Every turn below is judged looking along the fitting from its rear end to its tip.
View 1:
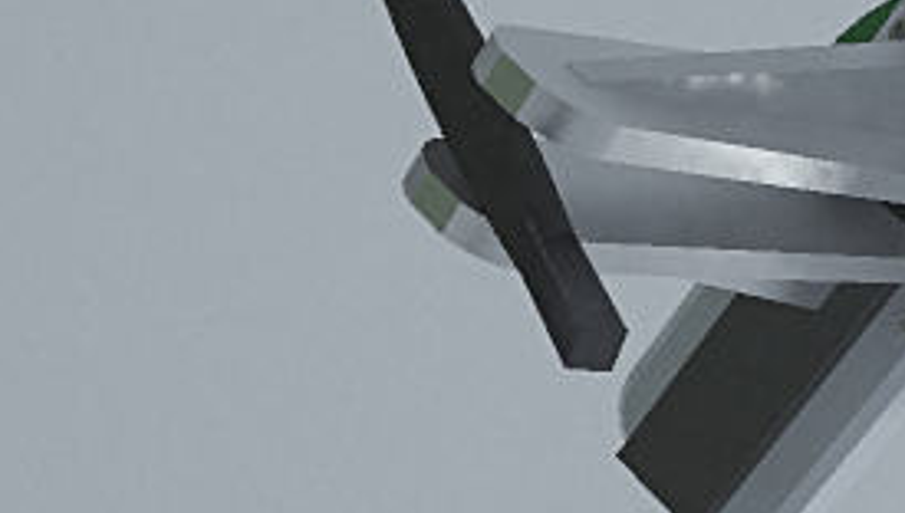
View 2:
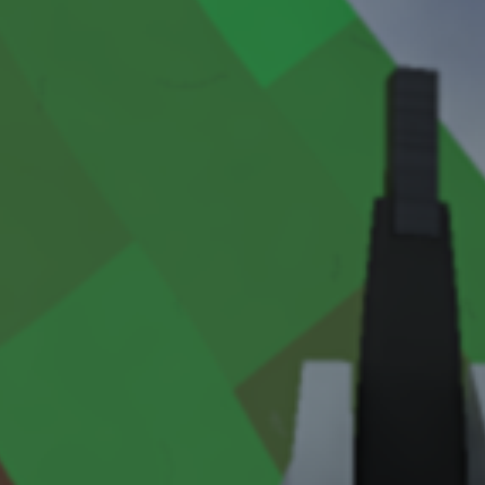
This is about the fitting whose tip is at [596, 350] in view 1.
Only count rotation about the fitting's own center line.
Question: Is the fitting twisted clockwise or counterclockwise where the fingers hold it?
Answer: Clockwise
